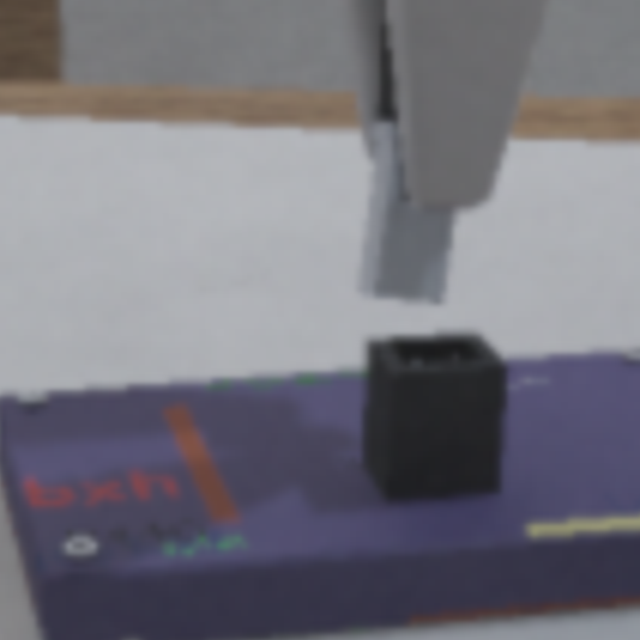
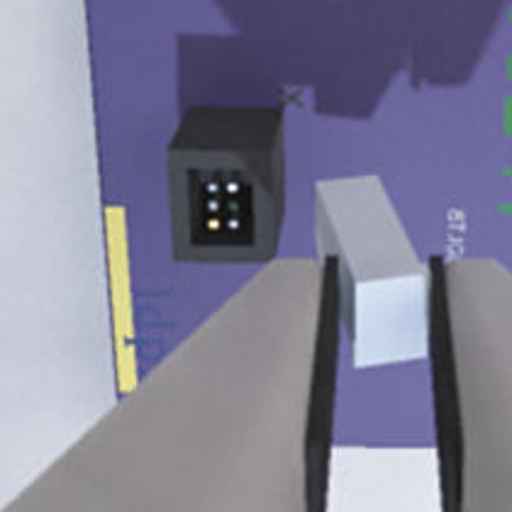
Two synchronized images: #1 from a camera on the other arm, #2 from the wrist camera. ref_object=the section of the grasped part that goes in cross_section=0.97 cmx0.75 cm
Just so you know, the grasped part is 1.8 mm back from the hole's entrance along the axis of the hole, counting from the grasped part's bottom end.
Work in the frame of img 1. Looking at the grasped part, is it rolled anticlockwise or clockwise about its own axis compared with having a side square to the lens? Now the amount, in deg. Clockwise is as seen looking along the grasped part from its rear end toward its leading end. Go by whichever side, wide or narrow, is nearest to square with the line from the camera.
Can't tell exactly from this view: somewhere between 7° anticlockwise and 46° anticlockwise. I'd look again from closer, or from another side.

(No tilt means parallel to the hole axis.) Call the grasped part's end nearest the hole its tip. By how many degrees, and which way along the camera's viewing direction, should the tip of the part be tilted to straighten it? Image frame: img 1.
17° away from the camera

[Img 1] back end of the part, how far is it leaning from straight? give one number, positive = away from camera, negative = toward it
+17°

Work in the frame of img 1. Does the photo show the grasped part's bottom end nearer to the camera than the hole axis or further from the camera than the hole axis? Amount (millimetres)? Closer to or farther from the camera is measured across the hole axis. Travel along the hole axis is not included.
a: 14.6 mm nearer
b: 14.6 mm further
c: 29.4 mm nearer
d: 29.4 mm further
b

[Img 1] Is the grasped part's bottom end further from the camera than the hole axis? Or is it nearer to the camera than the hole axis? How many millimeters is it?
further, 14.6 mm

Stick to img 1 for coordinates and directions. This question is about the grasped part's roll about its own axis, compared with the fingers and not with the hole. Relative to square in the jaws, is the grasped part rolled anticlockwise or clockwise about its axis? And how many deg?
clockwise, 1°
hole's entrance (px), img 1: (436, 351)
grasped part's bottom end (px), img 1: (400, 298)
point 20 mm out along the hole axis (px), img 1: (444, 197)
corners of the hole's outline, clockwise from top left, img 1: (388, 343), (466, 338), (484, 360), (405, 365)
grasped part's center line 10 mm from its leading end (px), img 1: (410, 222)
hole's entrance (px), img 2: (221, 208)
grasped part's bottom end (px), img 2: (345, 211)
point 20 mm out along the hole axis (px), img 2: (196, 280)
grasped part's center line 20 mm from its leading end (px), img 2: (386, 308)
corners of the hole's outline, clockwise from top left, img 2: (186, 168), (253, 169), (255, 246), (190, 245)
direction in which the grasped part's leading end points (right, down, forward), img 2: [-0.25, -0.51, 0.82]
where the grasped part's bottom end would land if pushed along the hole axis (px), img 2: (346, 205)
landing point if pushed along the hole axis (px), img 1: (399, 311)
